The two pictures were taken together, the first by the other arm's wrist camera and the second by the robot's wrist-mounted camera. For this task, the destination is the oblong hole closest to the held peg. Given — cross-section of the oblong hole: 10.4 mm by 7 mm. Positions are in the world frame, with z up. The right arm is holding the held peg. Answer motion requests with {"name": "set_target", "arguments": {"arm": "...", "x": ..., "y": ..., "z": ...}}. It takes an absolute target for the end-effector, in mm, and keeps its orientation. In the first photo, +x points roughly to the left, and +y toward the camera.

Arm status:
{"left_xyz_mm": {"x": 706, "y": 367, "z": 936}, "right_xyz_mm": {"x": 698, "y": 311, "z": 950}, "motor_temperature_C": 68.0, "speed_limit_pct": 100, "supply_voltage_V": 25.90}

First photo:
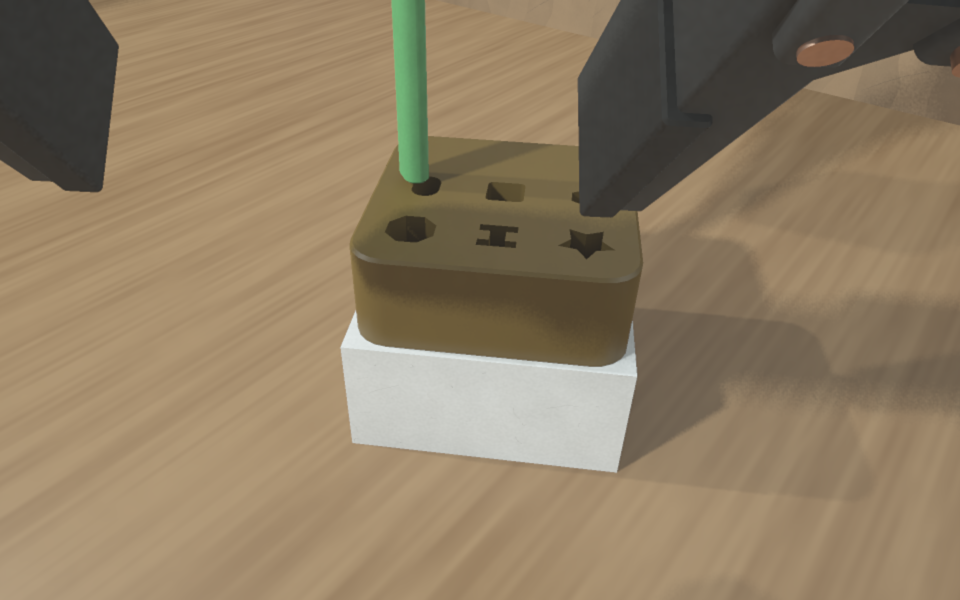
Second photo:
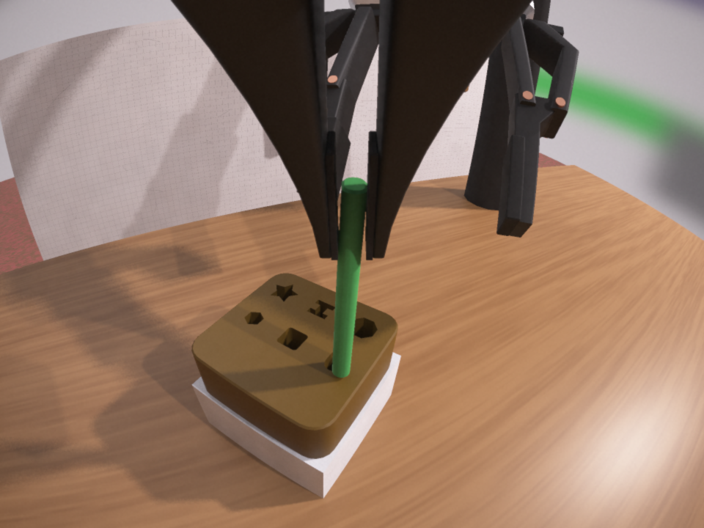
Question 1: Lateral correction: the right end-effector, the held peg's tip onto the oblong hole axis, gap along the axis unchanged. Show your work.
Now at {"x": 698, "y": 311, "z": 950}
Move by {"x": -3, "y": 3, "z": 0}
x: 698 - 3 = 695
y: 311 + 3 = 314
z: 950 + 0 = 950
So: {"name": "set_target", "arguments": {"arm": "right", "x": 695, "y": 314, "z": 950}}
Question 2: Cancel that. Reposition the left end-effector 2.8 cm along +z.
{"name": "set_target", "arguments": {"arm": "left", "x": 706, "y": 367, "z": 964}}
